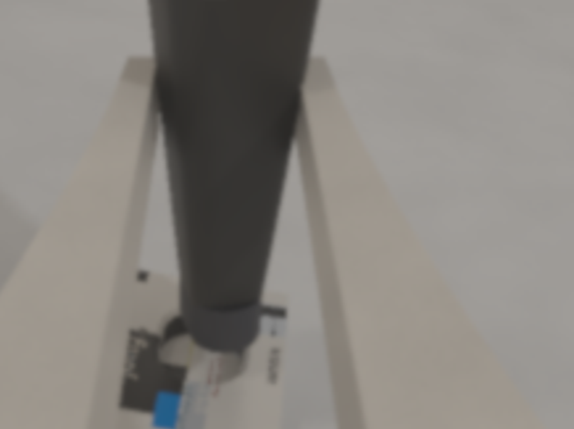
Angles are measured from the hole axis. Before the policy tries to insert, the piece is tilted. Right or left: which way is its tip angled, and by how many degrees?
Right, 6 degrees
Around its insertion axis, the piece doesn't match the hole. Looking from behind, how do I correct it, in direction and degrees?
Clockwise by 21°
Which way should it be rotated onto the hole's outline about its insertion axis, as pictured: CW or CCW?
CW
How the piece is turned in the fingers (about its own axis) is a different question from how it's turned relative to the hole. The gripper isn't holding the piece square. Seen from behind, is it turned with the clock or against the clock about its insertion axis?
It's turned against the clock.
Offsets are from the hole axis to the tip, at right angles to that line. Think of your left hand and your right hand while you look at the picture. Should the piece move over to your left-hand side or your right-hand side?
It should move over to the left-hand side.
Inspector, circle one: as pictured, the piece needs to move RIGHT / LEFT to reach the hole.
Left
